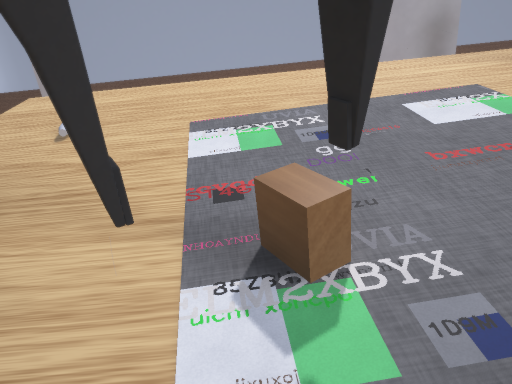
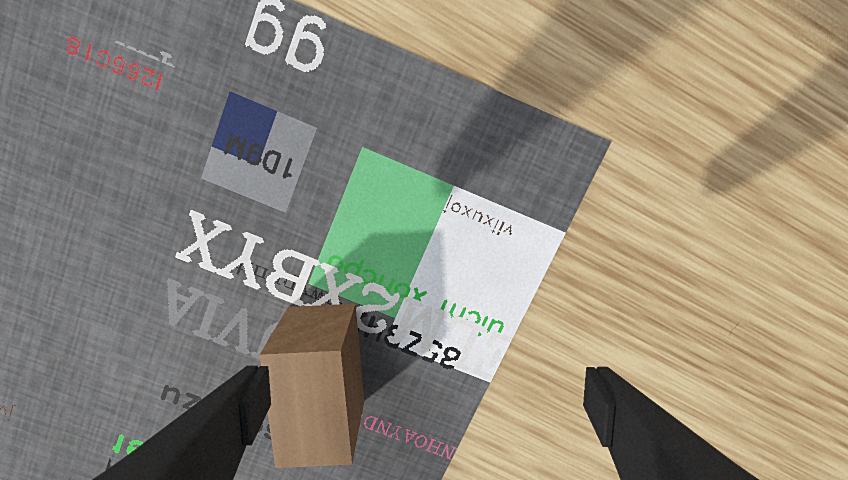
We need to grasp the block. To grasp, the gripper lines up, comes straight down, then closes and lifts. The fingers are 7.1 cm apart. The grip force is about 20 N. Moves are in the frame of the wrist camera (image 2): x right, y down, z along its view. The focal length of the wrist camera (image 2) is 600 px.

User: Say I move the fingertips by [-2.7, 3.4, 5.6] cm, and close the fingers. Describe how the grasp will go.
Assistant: The fingers miss it, and close on air.

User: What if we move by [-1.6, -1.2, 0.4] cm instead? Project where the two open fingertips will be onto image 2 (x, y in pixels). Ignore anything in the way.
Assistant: [204, 327] and [508, 328]

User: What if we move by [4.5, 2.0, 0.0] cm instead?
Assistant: [467, 474] and [782, 475]

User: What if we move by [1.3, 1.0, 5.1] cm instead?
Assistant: [354, 376] and [583, 377]

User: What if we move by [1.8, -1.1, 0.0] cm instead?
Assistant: [350, 337] and [663, 338]
